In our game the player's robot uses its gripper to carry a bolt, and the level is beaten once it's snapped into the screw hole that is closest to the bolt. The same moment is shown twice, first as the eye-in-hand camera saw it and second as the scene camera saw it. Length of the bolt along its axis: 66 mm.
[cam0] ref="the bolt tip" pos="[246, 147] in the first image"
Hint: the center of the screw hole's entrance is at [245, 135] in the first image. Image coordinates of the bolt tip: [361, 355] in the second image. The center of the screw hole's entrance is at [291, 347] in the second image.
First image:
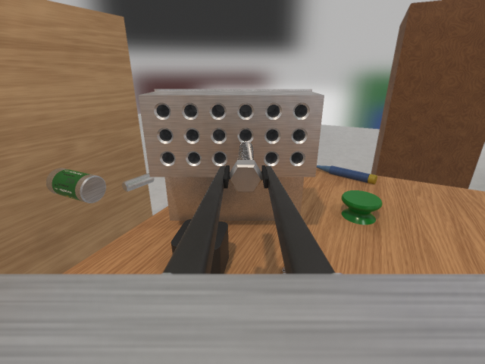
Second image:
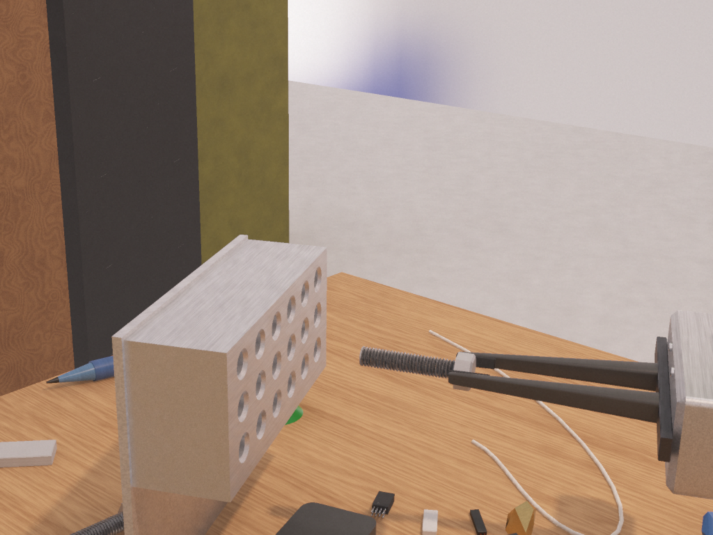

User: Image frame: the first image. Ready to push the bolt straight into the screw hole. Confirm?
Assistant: Yes. It's lined up and straight, so guide it straight in.
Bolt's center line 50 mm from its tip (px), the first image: [245, 169]
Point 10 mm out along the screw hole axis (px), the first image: [245, 138]
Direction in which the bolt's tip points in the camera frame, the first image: [0.02, -0.39, 0.92]
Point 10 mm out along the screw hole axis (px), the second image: [307, 349]
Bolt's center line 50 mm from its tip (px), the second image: [445, 368]
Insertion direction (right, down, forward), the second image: [-0.97, -0.10, 0.23]
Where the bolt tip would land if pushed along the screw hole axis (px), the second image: [291, 347]
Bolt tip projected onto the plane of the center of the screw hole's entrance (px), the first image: [245, 136]
